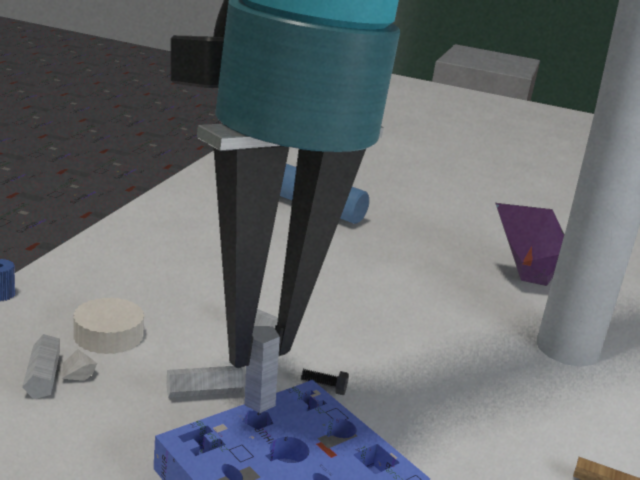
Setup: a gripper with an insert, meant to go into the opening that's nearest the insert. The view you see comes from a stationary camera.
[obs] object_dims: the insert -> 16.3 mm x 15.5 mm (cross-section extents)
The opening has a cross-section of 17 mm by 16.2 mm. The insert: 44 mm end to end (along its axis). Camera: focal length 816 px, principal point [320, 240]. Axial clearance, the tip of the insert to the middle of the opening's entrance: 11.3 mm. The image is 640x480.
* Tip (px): [259, 402]
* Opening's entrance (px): [258, 419]
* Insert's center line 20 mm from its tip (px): [261, 371]
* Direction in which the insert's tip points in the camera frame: [-0.07, 0.89, 0.46]
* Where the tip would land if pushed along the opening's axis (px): [257, 419]
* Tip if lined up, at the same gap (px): [260, 402]
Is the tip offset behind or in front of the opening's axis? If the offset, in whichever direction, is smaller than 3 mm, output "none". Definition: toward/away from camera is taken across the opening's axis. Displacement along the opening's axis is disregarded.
none
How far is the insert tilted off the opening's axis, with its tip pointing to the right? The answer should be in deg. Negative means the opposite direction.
3
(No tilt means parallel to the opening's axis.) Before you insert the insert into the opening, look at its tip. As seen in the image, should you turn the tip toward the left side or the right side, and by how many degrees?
The left side, 3 degrees
